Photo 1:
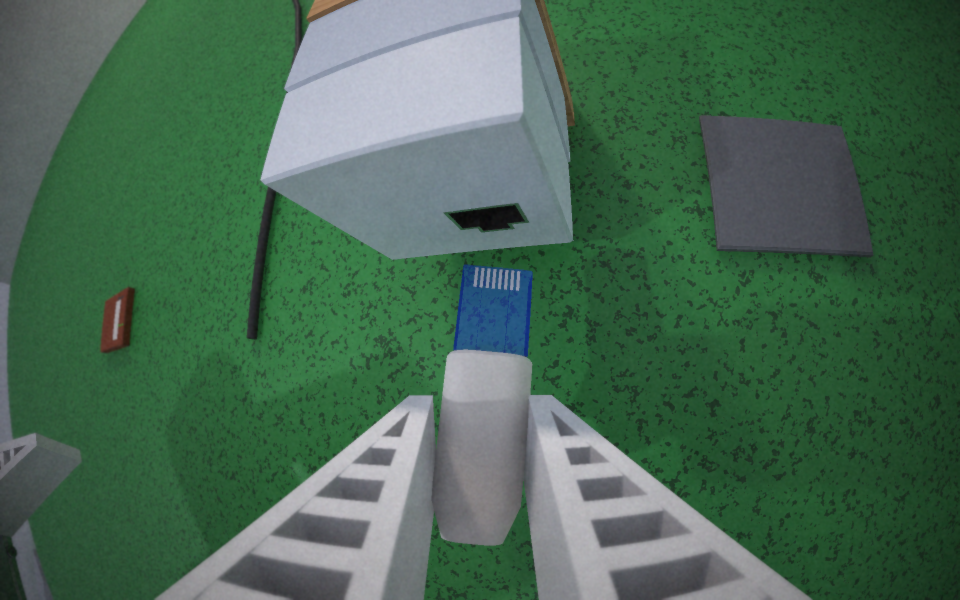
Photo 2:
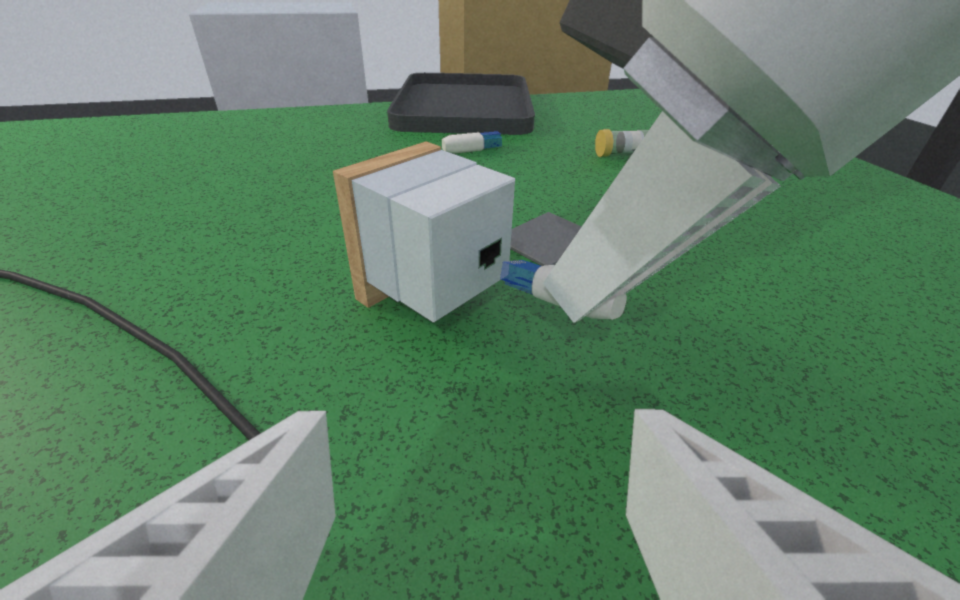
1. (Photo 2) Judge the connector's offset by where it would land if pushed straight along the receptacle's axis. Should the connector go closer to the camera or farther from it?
Closer
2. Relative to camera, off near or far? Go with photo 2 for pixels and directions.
Far
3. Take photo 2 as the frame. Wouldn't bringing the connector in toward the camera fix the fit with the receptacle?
Yes
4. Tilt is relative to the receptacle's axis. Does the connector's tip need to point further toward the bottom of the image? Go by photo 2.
No
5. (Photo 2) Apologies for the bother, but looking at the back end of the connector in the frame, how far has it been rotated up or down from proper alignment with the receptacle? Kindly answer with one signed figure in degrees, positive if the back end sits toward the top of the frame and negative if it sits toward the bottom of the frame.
+6°
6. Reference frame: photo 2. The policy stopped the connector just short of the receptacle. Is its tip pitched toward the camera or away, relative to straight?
Its tip is pitched away from the camera.
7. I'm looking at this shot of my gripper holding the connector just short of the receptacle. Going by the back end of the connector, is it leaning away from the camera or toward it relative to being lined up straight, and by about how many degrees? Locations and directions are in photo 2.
Toward the camera, 6°
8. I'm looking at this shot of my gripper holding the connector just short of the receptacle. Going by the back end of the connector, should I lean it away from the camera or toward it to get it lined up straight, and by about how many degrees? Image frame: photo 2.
Away from the camera, 6°
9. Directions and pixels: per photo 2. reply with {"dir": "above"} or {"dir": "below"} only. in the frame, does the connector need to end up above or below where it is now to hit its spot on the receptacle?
{"dir": "above"}
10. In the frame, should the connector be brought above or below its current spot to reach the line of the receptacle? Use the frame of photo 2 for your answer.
Above
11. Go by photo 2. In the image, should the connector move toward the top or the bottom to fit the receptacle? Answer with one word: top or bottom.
top
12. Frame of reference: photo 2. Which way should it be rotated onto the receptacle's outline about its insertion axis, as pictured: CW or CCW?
CCW
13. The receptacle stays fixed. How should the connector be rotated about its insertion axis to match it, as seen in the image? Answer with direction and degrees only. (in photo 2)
counterclockwise 20 degrees
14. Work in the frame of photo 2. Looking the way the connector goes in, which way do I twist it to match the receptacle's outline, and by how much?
Counterclockwise, 20°
